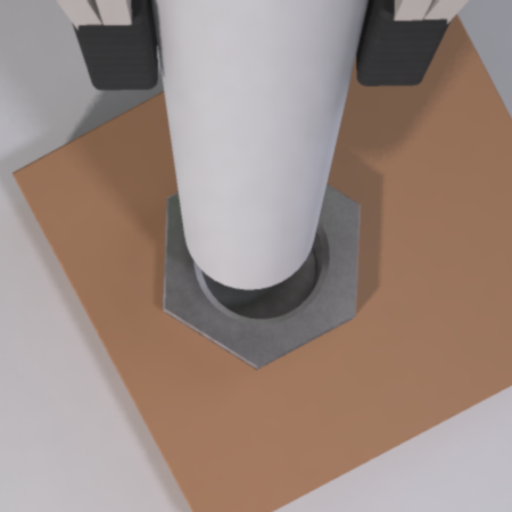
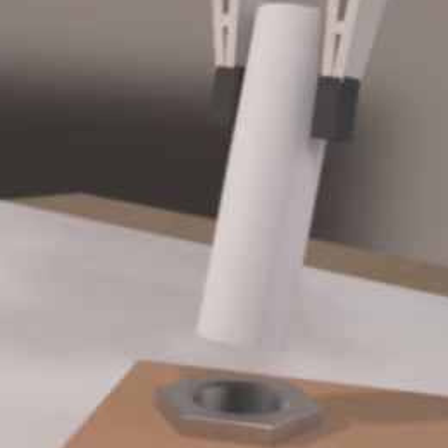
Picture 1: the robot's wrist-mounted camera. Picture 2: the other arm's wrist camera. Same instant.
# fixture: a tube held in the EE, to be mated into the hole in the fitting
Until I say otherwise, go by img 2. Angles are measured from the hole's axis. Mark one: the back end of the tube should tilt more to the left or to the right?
left

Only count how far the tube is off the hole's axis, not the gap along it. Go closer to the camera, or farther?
Closer.

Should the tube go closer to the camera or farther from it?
Closer

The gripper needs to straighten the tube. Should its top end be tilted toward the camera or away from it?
toward

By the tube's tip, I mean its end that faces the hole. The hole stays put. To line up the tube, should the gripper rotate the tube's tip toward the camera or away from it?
Rotate the tip 10° away from the camera.
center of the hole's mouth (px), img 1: [261, 256]
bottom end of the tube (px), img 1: [249, 226]
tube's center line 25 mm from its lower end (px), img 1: [252, 163]
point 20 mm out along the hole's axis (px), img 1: [266, 238]
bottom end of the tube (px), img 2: [241, 341]
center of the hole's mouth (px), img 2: [238, 396]
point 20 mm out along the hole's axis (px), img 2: [244, 323]
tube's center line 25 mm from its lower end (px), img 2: [258, 249]
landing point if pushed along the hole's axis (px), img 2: [237, 391]
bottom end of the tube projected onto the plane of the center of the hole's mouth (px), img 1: [247, 240]

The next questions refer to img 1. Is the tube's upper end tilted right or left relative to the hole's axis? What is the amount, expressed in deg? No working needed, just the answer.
1° left

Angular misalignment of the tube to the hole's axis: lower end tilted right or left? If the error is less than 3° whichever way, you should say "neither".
neither
